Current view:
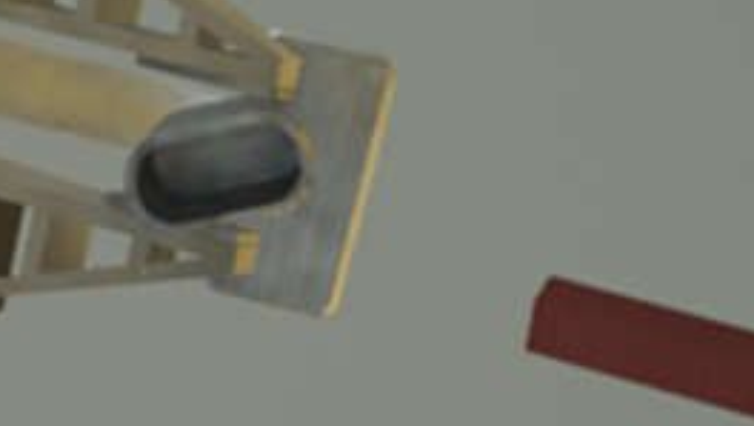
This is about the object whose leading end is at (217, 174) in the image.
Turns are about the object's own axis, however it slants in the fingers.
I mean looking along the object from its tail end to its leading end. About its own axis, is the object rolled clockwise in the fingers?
Yes
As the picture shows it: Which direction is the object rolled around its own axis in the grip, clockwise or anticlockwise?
Anticlockwise
